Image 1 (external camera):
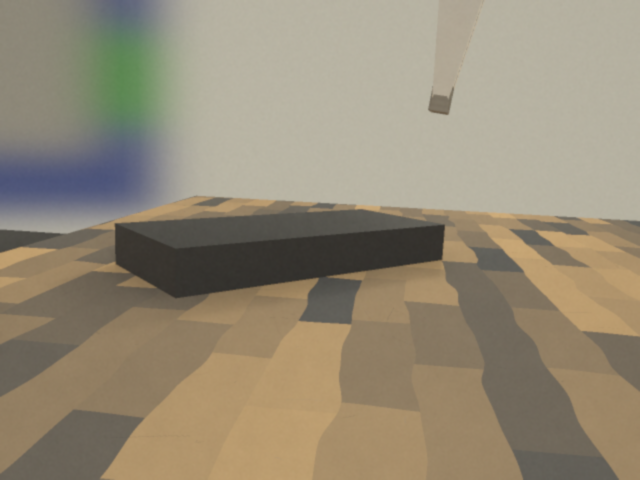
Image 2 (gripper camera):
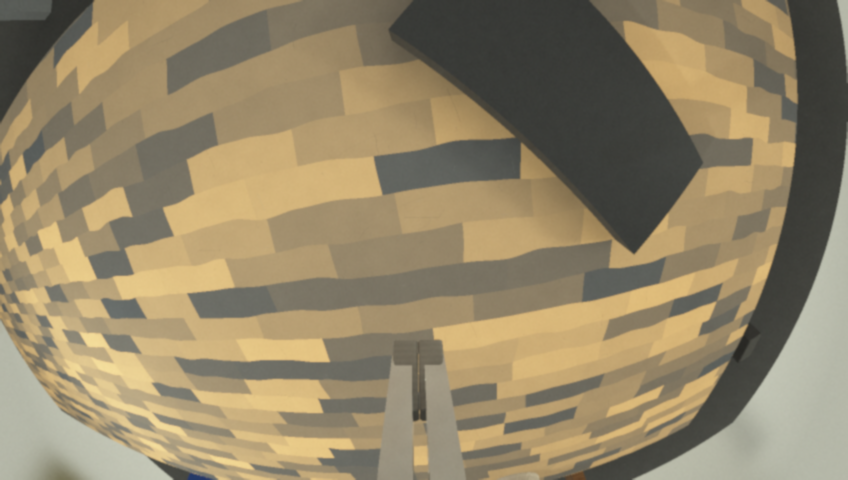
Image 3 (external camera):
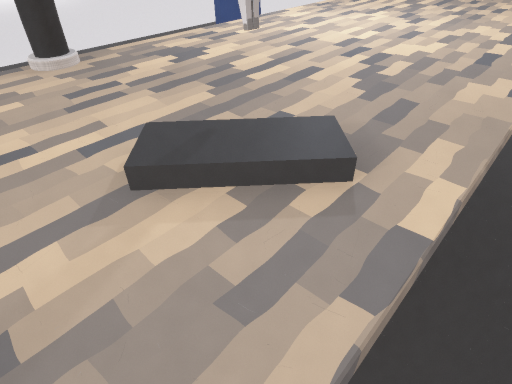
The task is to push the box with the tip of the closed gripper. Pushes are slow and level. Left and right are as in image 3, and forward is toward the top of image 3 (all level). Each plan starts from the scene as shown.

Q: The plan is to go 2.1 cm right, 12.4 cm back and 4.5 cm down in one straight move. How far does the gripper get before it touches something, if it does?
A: All the way

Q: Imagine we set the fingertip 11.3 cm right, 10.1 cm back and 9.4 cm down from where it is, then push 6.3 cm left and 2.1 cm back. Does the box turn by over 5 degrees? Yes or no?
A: No

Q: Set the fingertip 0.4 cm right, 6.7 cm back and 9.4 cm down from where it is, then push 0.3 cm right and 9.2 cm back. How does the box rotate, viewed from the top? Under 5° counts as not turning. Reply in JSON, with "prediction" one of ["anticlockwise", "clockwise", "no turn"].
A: {"prediction": "clockwise"}

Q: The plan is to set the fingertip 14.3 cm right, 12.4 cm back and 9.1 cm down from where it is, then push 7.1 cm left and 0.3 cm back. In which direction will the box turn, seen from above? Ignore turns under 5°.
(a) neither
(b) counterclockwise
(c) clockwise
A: a

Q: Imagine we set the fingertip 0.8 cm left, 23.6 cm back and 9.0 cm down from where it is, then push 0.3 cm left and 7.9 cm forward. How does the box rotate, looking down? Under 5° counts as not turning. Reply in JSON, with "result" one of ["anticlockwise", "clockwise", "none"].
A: {"result": "none"}
